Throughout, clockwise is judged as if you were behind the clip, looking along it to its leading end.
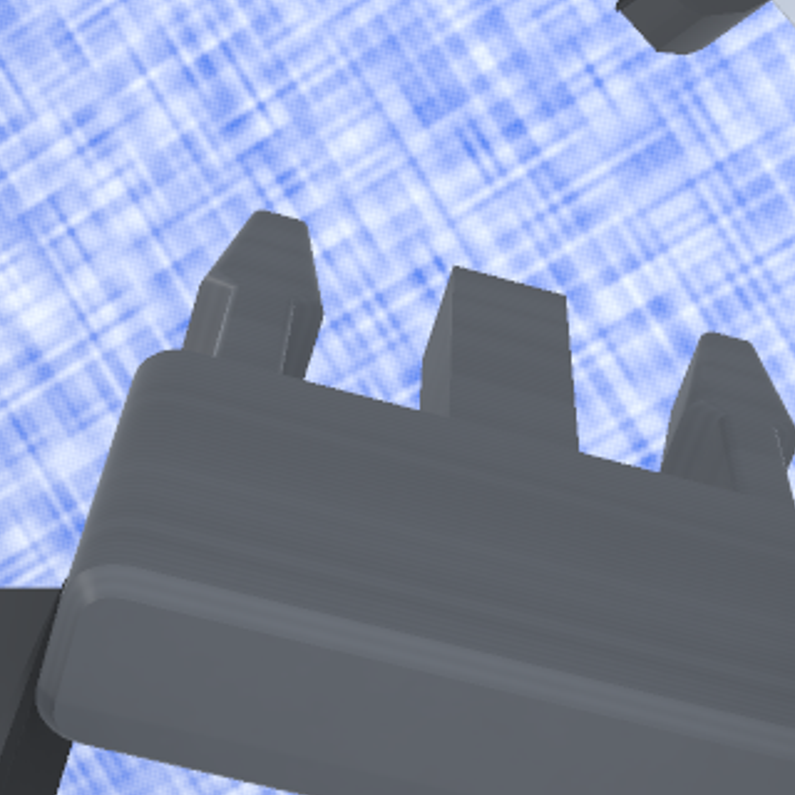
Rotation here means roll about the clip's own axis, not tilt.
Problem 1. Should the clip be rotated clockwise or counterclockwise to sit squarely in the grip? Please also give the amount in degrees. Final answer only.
Counterclockwise, 17 degrees
